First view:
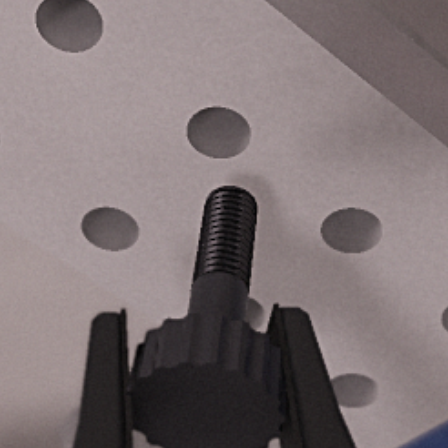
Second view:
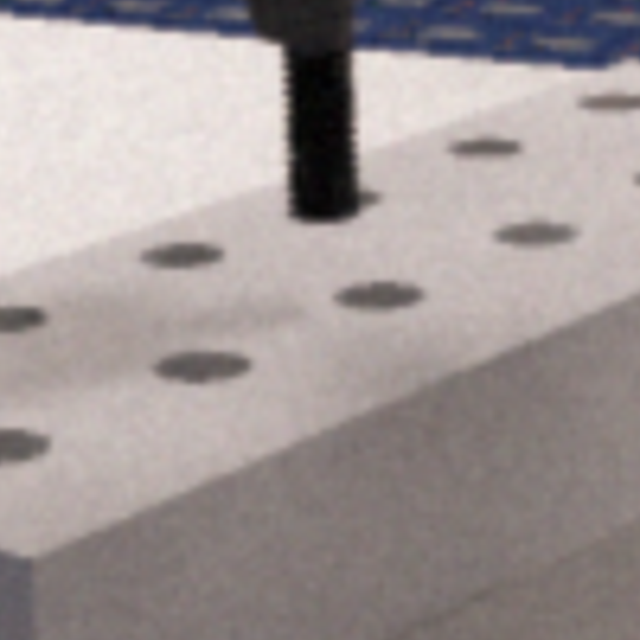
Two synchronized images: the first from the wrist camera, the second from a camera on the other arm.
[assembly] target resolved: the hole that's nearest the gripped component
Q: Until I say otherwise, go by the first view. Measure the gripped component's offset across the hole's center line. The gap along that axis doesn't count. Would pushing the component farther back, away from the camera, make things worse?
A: Yes
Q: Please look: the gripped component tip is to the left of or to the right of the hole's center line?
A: Right
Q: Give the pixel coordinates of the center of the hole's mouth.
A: [218, 133]
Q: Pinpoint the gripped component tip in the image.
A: [231, 204]
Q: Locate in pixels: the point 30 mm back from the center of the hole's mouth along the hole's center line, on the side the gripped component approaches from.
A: [187, 330]
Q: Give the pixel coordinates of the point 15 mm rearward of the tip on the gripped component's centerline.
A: [218, 303]
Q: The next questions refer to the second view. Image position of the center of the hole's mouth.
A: [379, 296]
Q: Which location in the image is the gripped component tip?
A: [323, 214]
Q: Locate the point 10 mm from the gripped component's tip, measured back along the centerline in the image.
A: [319, 89]
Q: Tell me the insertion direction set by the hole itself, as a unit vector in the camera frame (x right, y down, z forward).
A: [0.05, 0.97, 0.26]
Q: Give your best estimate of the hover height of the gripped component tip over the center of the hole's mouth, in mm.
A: 7
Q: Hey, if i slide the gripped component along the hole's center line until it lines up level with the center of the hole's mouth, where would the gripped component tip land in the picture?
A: [327, 306]
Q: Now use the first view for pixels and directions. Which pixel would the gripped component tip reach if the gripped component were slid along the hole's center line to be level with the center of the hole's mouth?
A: [236, 162]
